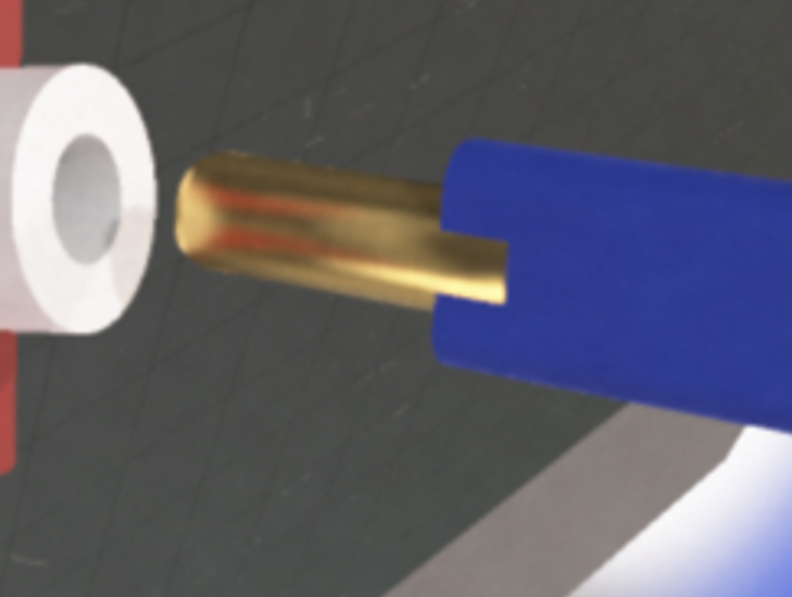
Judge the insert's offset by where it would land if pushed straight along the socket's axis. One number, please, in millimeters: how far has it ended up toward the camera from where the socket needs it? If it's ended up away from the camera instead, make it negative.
-1 mm
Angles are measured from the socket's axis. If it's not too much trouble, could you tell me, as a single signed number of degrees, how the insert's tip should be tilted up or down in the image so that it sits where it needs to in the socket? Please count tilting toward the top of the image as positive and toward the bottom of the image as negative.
-8°
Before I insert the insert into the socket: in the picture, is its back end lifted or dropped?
Dropped
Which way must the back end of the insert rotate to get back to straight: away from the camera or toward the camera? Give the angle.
Away from the camera, 2°
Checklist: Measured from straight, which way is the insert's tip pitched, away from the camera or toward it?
The tip is pitched 2° away from the camera.
